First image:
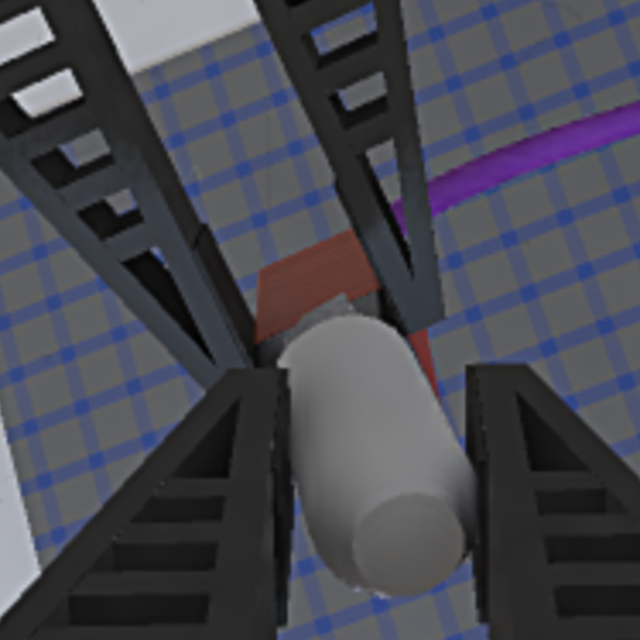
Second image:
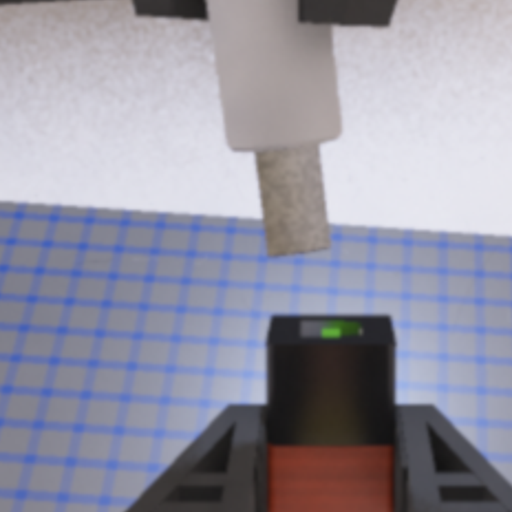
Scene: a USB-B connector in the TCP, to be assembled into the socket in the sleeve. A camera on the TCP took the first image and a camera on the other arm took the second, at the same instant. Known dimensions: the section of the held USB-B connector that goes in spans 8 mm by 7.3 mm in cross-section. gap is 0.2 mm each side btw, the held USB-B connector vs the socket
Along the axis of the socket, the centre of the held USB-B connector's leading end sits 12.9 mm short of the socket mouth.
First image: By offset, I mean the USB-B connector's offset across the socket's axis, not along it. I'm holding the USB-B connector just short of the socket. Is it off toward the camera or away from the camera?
It's off toward the camera.
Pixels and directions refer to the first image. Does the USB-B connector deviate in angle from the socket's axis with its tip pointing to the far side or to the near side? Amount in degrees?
Far side, 3 degrees
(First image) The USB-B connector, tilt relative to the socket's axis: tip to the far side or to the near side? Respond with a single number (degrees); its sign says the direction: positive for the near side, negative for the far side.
-3
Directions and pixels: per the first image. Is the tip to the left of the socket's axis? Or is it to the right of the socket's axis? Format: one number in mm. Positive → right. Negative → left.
-2
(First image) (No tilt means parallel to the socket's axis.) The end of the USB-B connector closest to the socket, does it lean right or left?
It leans left.
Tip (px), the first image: [330, 345]
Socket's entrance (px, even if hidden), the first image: [352, 428]
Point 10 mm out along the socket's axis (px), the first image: [355, 468]
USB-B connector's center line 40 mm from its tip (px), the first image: [391, 500]
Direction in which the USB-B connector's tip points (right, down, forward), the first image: [-0.15, -0.26, 0.95]
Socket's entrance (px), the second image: [331, 328]
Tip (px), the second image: [298, 247]
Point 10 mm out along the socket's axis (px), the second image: [331, 251]
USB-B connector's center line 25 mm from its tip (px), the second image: [270, 25]
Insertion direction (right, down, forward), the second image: [0.00, 0.97, 0.24]
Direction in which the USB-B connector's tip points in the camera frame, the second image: [0.12, 0.96, 0.26]
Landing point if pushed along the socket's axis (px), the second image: [299, 356]
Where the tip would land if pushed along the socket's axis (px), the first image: [328, 299]
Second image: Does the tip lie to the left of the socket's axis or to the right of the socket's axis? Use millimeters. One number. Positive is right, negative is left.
-4
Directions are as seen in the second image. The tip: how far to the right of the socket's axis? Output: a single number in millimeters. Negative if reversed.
-4
